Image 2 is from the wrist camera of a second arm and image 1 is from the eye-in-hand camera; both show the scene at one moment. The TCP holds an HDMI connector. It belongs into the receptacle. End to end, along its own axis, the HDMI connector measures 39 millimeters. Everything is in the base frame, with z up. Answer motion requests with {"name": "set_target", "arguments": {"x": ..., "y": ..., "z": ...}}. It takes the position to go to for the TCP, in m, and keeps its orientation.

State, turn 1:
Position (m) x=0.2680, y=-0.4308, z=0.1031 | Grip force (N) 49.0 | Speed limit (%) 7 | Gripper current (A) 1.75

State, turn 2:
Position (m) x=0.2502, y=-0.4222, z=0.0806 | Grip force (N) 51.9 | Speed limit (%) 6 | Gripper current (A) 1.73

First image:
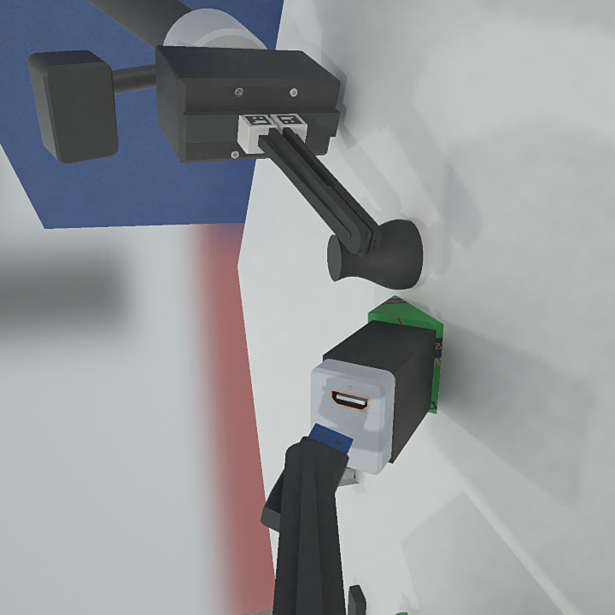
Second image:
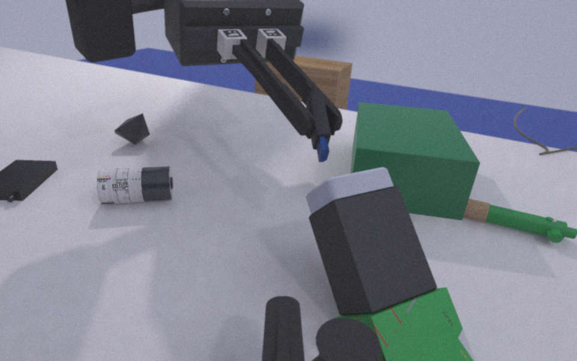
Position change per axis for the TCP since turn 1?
x=-0.0178, y=0.0086, z=-0.0225
